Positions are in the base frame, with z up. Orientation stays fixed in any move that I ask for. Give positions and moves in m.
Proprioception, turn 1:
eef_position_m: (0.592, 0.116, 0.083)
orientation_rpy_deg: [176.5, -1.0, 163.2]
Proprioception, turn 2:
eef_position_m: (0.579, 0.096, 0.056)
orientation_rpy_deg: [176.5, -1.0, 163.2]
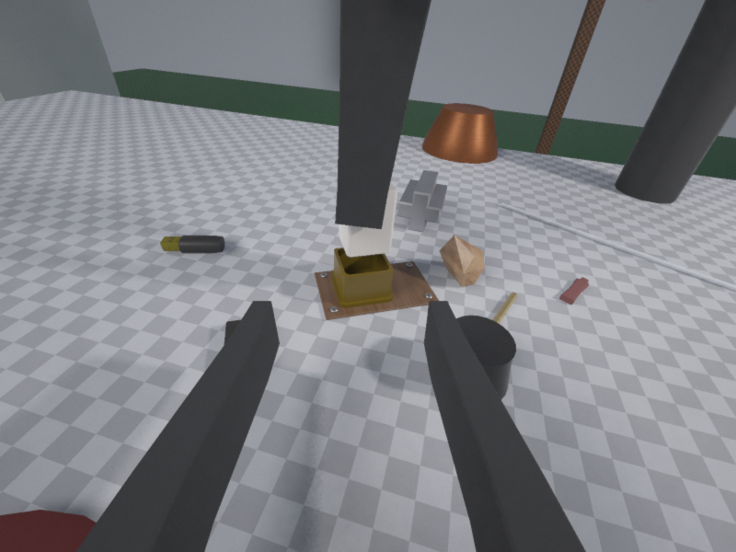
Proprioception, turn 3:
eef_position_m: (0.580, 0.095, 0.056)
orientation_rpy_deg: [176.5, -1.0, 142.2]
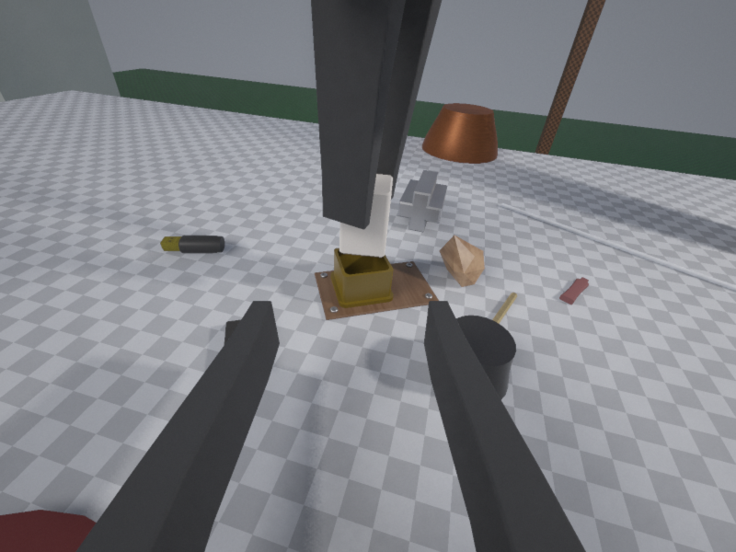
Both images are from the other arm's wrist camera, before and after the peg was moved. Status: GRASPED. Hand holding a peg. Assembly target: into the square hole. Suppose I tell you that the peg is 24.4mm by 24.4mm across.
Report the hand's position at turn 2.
(0.579, 0.096, 0.056)
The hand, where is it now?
(0.580, 0.095, 0.056)
